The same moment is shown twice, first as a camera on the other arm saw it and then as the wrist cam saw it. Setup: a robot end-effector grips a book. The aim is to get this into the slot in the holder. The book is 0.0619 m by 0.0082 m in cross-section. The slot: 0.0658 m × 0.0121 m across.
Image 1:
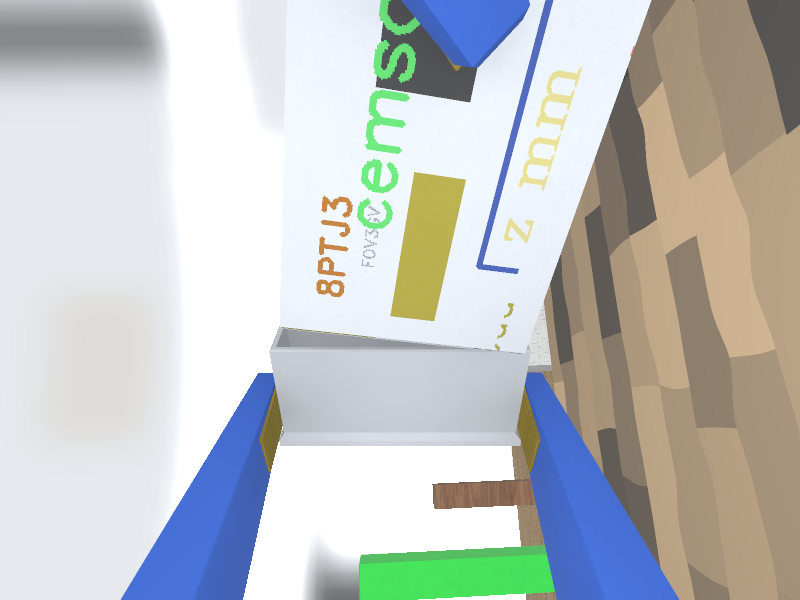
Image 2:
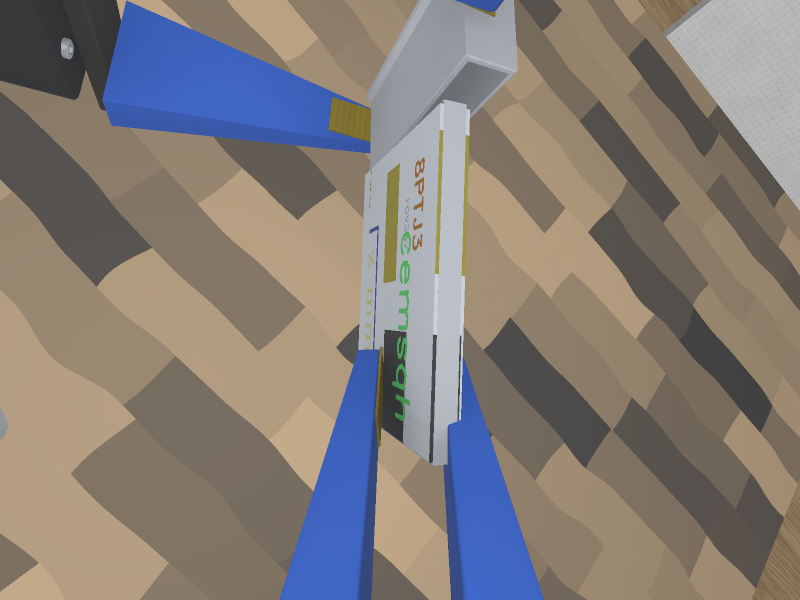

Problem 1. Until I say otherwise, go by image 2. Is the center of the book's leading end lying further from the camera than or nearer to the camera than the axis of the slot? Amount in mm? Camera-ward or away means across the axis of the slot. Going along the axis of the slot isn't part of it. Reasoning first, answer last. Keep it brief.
Image 2: leading end at (407, 145), slot at (429, 134)
Image 1: leading end at (404, 334), slot at (399, 333)
Let g be the gap along the axis, d the offset away from image 2's camera, and s the offset to the right in image 2
s ≈ -6.9 mm
In image 2 it looks 2.9 mm out along the axis: 0.86 g + 0.51 d + 0.01 s = 2.9
In image 1 it looks 1.1 mm across the axis (right is positive): 0.9 d - 0.43 s = 1.1
Solving: g = 4.7 mm, d = -2.1 mm
Answer: 2.1 mm nearer
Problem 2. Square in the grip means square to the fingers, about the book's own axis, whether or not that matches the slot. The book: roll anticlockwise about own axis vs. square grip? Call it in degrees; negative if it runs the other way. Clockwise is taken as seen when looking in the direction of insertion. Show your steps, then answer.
Across its leading end, its midline runs from (398, 143) to (416, 146)
Square in the fingers, that would run from (397, 145) to (417, 145)
So it's rolled about 23° clockwise
Answer: -23
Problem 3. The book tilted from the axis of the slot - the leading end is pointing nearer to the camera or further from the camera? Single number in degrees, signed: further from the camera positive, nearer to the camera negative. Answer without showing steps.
-8
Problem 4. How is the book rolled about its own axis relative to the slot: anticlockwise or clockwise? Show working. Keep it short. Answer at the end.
Across its leading end, its midline runs from (398, 143) to (416, 146)
Matched to the slot, that would run from (398, 143) to (416, 147)
So it's rolled about 2° anticlockwise
Answer: Anticlockwise
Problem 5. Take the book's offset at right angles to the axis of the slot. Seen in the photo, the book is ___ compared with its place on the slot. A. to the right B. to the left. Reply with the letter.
B
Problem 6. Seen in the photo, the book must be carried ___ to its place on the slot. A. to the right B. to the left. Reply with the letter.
A
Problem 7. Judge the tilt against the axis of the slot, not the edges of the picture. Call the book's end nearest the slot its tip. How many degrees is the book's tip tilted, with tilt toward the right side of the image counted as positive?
3°
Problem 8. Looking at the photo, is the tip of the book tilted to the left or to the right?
To the right.
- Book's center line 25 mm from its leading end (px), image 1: (420, 246)
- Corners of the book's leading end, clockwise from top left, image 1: (286, 315), (514, 340), (520, 354), (282, 328)
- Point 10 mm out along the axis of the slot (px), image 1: (399, 302)
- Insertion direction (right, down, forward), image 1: [0.00, 0.85, 0.52]
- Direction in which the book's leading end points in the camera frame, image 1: [-0.15, 0.86, 0.49]
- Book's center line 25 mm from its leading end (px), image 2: (404, 225)
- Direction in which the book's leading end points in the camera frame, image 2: [0.04, -1.00, 0.04]
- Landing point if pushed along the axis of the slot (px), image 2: (407, 131)
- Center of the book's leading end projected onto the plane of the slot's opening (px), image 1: (404, 349)
